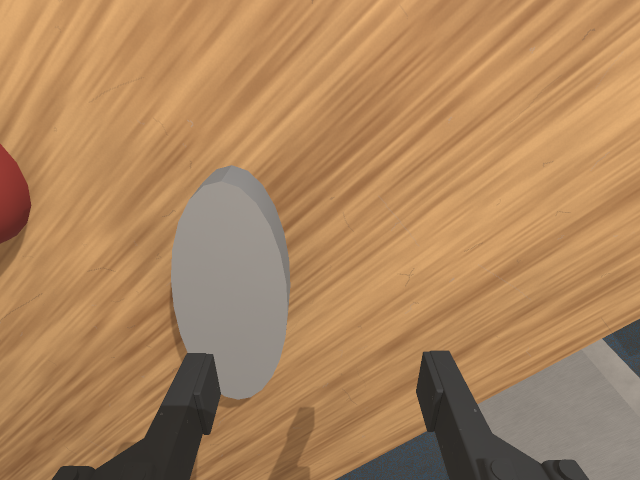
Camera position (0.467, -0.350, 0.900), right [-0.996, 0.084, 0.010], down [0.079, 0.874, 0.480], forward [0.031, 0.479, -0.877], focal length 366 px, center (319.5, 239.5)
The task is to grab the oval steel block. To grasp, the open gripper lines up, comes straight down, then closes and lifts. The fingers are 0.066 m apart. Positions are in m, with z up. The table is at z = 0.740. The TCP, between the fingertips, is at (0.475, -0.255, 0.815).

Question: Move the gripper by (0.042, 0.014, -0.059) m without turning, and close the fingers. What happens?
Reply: It's held firmly, and lifts cleanly.

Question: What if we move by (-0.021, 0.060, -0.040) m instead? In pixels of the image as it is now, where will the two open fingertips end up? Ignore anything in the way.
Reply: (304, 391) and (436, 389)
